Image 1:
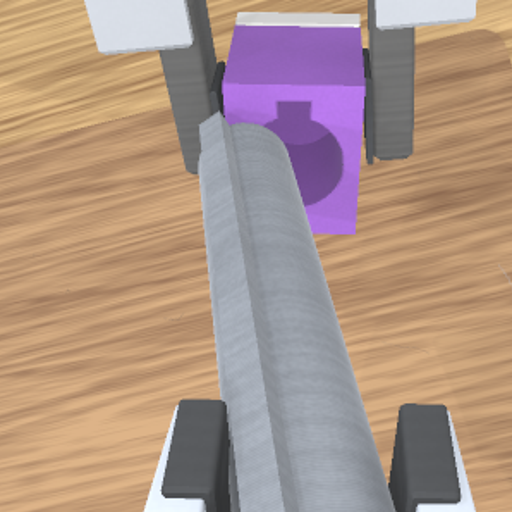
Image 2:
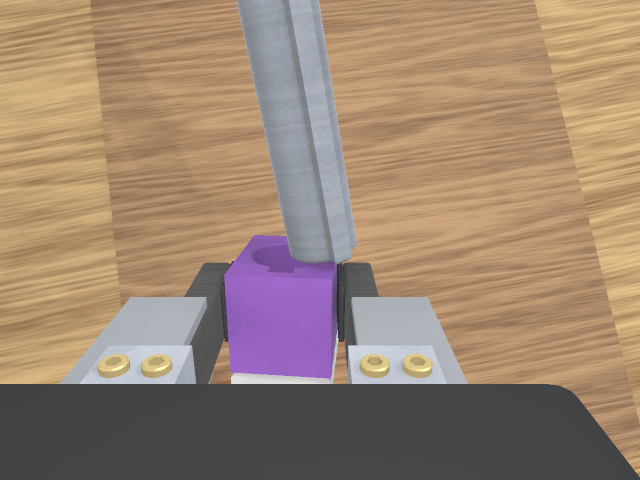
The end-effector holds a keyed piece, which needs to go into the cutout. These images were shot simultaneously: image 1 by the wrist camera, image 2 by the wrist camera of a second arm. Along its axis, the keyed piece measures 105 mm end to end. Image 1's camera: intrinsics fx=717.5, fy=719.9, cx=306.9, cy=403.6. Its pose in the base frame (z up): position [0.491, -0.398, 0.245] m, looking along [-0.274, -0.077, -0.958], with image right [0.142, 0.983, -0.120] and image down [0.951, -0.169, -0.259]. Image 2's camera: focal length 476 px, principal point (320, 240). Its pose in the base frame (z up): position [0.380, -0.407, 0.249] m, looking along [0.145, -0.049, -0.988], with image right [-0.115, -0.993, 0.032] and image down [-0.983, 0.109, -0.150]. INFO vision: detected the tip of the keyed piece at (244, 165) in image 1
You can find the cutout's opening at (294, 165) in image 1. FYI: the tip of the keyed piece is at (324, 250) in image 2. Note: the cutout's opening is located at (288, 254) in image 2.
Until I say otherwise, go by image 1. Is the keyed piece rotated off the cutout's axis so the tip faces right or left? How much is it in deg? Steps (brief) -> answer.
Tip at (244, 165)
50 mm back along its center line: (270, 301)
If it were straight, that would be at (221, 318)
The difference has a component of 47.2 px right
At about 5.91 px/mm, that's 47.2 / 5.91 = 8.0 mm
Its tail end leans asin(8.0 / 50) = 9° that way, so its tip points left
=> 9 deg left

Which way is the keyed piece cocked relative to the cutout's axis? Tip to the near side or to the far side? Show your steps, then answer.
Tip at (244, 165)
50 mm back along its center line: (270, 301)
If it were straight, that would be at (221, 318)
The difference has a component of 19.1 px to the near side
At about 4.5 px/mm, that's 19.1 / 4.5 = 4.2 mm
Its tail end leans asin(4.2 / 50) = 5° that way, so its tip points to the far side
=> Far side

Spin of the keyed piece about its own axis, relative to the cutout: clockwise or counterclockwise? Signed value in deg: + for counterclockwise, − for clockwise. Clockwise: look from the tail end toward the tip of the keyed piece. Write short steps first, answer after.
Across its tip, its midline runs from (211, 187) to (278, 144)
Matched to the cutout, that would run from (203, 168) to (284, 163)
So it's rolled about 30° counterclockwise
=> 30
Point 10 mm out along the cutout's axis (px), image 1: (292, 189)
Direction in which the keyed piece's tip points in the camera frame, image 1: [-0.15, -0.69, 0.71]
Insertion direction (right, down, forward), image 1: [0.02, -0.74, 0.67]
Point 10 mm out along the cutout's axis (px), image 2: (287, 222)
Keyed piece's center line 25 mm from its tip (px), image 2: (308, 168)
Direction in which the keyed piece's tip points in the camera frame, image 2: [0.17, 0.92, 0.35]
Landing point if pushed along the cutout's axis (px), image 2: (324, 256)
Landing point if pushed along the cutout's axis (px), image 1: (244, 161)

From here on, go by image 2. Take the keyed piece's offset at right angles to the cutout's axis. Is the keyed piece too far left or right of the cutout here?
right

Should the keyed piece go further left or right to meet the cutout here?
left

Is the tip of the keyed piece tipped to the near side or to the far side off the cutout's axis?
Far side

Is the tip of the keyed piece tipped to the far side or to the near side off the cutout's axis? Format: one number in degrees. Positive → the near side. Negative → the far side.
-2
